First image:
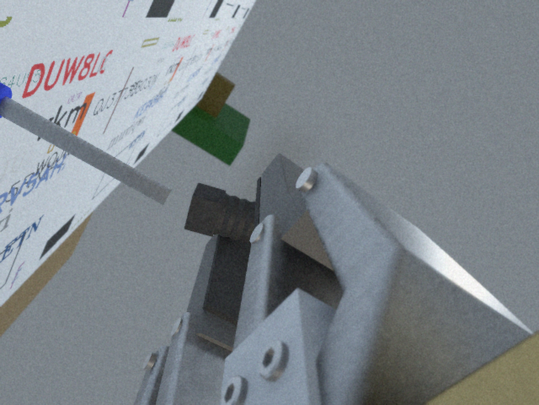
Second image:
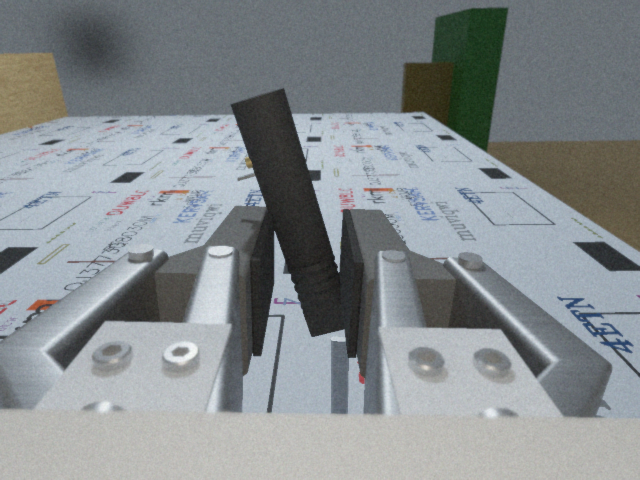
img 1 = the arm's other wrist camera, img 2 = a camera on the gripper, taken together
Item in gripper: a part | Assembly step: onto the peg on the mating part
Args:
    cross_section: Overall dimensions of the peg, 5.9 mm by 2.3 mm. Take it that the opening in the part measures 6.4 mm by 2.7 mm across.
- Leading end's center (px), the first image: [190, 205]
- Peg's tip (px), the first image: [167, 197]
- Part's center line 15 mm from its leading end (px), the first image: [238, 218]
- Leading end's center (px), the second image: [331, 324]
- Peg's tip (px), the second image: [340, 339]
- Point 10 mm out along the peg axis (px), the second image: [340, 312]
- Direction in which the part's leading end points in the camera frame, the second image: [0.27, 0.88, 0.38]
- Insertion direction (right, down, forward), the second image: [0.01, 0.91, 0.41]
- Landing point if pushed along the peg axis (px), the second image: [331, 343]
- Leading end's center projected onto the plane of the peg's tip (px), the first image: [169, 193]
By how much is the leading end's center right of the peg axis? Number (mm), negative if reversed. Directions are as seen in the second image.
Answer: -2.8
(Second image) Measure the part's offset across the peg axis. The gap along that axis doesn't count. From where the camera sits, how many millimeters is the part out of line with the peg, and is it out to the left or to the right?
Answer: 2.8 mm, to the left
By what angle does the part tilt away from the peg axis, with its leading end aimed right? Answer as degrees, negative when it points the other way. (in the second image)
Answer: 15
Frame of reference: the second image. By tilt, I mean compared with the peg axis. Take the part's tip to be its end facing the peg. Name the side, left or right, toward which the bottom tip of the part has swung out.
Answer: right
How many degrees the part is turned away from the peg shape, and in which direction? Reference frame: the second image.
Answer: 6° counterclockwise
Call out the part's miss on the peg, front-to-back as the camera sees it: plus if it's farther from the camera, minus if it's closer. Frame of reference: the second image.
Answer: -2.3 mm
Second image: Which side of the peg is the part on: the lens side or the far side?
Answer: the lens side
